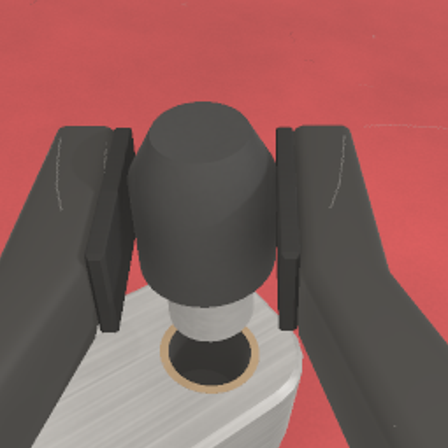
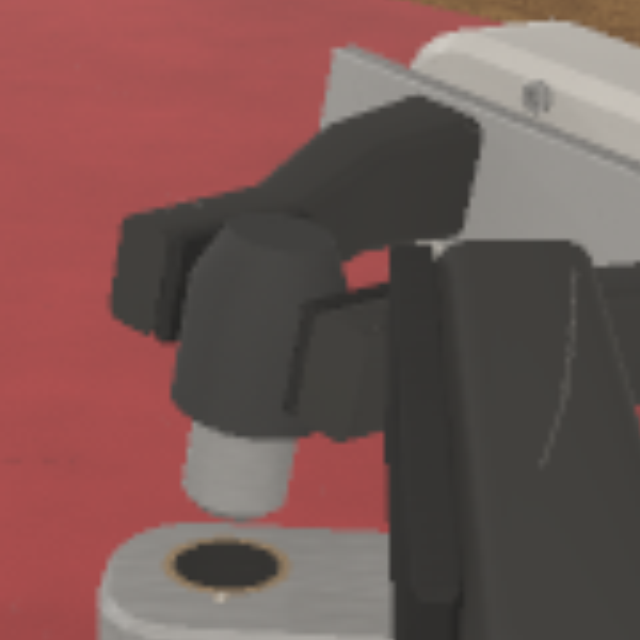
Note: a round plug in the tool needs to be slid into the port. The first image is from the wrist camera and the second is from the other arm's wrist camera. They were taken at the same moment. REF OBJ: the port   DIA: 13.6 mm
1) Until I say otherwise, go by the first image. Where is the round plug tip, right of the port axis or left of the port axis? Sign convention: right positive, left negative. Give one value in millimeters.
-0.5
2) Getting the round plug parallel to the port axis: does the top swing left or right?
Right
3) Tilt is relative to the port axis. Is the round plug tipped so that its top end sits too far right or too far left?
left
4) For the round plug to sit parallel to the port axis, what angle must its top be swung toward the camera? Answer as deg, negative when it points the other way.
-3
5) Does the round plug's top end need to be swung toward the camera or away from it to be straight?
The top end needs to be swung away from the camera.
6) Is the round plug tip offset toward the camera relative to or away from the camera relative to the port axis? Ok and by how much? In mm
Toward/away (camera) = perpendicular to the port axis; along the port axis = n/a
0.0 mm
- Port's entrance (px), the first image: [210, 350]
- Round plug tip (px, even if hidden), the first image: [212, 314]
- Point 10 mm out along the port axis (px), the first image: [216, 309]
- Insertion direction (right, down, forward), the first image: [-0.15, 0.81, 0.57]
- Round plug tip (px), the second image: [231, 503]
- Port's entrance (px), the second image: [227, 565]
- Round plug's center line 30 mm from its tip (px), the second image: [271, 284]
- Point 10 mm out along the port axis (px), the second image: [229, 492]
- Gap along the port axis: 8.7 mm
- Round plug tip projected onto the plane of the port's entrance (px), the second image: [229, 566]
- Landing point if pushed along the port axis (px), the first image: [206, 350]
